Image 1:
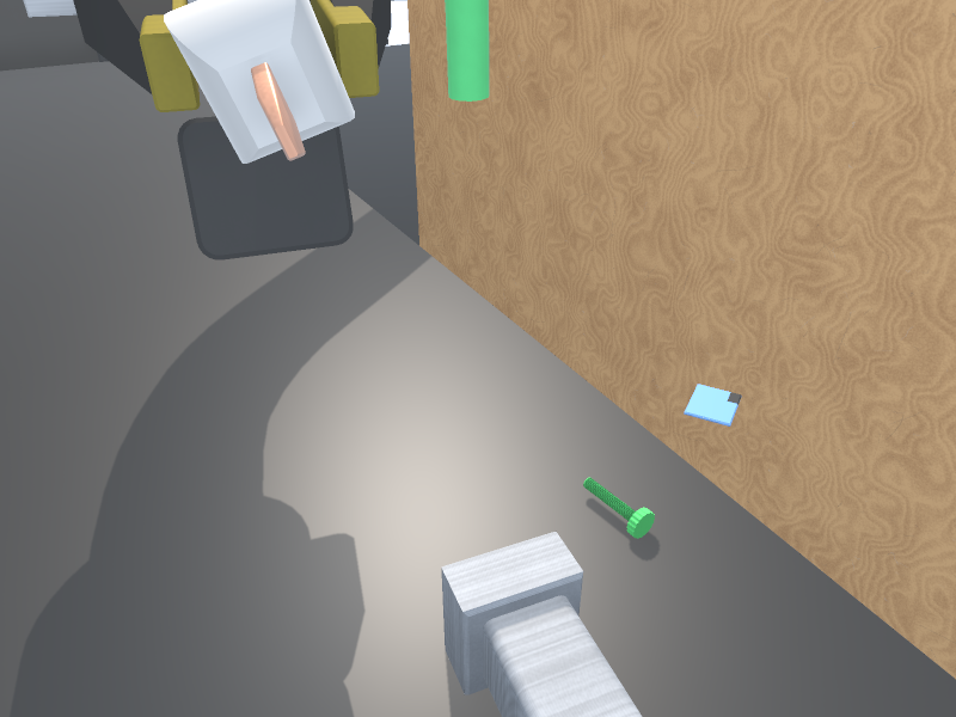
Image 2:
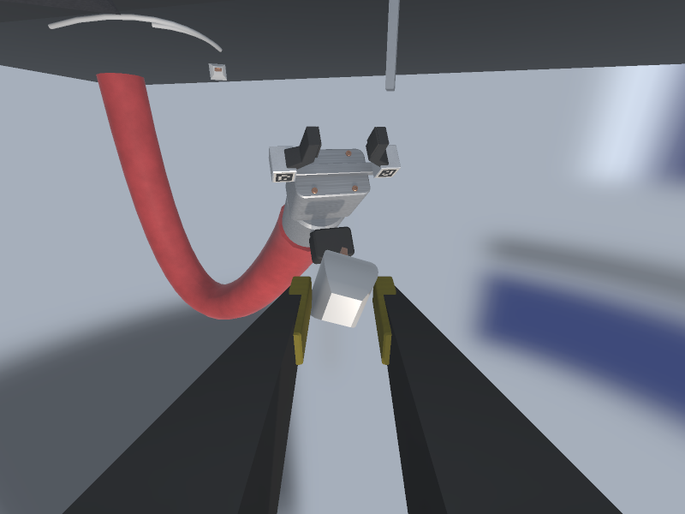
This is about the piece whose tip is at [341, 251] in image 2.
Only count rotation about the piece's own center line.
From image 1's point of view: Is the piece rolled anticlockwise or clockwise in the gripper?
Anticlockwise
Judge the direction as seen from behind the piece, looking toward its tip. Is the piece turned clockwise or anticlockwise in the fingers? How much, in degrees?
Clockwise, 18°
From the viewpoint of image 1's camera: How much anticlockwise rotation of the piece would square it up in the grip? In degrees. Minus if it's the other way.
-18
